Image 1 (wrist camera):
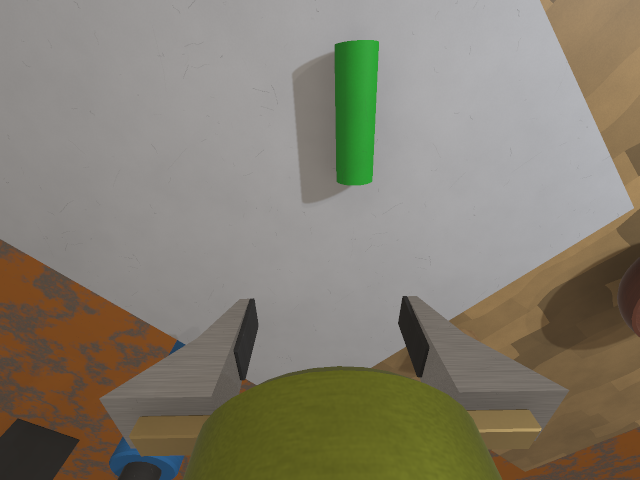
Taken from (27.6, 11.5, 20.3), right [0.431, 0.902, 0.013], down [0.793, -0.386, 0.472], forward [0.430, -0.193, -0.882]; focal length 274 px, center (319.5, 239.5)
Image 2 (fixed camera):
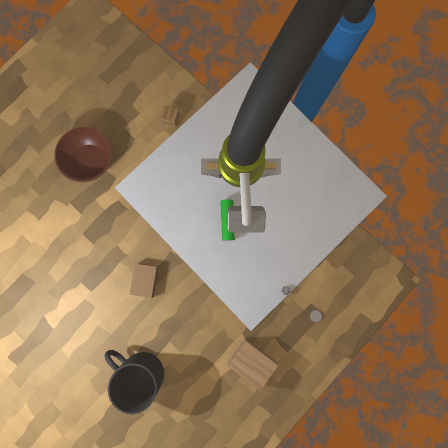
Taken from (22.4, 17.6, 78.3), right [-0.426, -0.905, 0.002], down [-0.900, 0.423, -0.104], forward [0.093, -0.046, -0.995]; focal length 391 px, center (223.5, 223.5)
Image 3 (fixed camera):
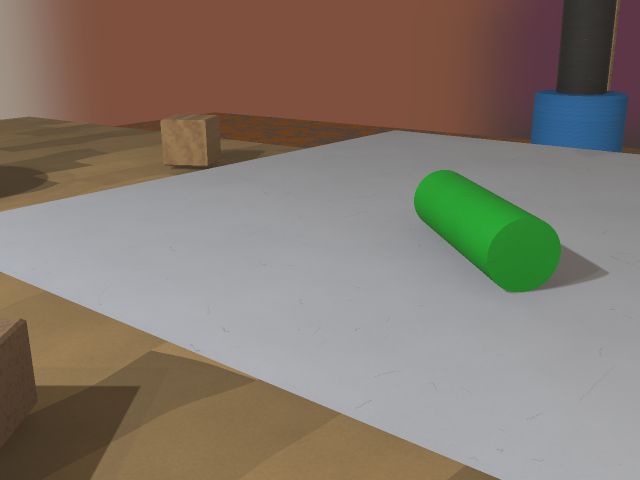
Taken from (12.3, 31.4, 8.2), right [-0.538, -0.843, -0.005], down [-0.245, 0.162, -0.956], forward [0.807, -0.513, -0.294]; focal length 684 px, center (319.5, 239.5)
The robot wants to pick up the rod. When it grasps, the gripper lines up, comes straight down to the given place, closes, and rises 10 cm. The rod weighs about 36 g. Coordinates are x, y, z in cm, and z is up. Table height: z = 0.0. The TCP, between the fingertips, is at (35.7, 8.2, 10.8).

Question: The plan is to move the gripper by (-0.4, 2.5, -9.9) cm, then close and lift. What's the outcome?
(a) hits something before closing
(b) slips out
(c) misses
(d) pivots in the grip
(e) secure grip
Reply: c
